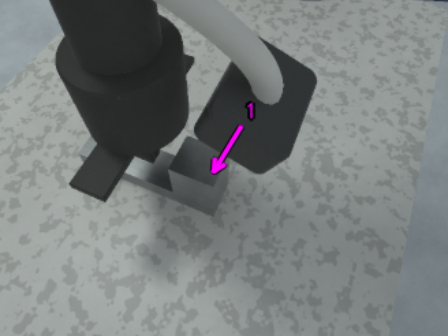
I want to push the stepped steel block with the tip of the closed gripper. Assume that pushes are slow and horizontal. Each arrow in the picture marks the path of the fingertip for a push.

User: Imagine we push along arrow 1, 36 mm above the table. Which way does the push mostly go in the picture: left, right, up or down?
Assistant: down

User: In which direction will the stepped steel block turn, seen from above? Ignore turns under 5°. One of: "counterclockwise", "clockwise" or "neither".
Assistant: clockwise
